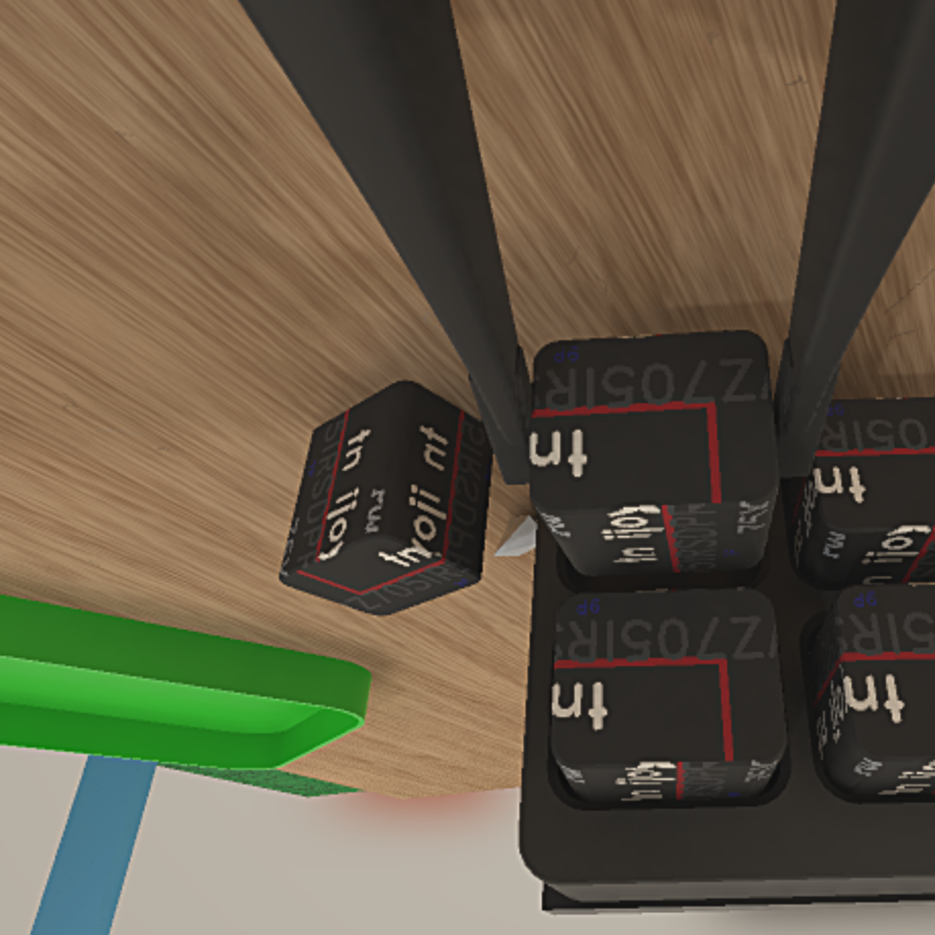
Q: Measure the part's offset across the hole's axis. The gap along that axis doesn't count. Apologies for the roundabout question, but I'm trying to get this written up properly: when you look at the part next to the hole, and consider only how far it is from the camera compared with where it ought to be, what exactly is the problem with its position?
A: It's too close to the camera
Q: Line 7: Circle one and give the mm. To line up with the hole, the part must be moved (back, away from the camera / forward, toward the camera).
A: Back, away from the camera, 2 mm
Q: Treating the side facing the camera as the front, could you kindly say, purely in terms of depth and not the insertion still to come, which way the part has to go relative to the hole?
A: Toward the back
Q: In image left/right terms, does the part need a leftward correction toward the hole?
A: Yes
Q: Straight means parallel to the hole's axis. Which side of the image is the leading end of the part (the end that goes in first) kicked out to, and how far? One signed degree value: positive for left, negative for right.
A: -3°
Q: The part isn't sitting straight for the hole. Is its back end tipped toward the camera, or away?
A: Toward
